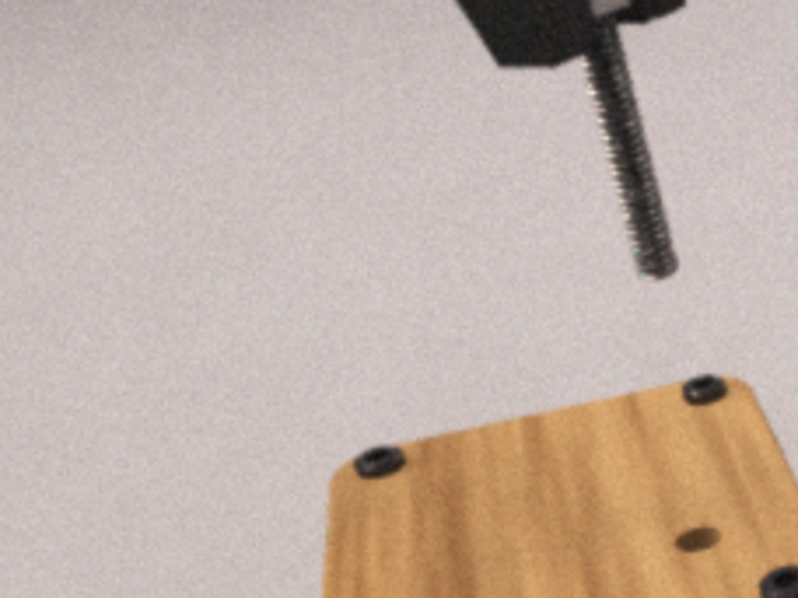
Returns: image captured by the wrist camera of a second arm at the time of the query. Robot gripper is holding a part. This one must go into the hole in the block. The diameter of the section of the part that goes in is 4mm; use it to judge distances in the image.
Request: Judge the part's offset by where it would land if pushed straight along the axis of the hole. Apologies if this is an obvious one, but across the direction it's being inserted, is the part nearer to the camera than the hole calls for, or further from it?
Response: further

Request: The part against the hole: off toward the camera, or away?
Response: away

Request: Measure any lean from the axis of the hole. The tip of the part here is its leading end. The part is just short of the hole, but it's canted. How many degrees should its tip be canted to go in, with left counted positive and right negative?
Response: +3°

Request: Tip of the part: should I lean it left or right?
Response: Left.

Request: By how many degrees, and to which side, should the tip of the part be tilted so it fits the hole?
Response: 3° to the left

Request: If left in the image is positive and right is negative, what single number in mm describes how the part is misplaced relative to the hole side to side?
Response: -1.5 mm
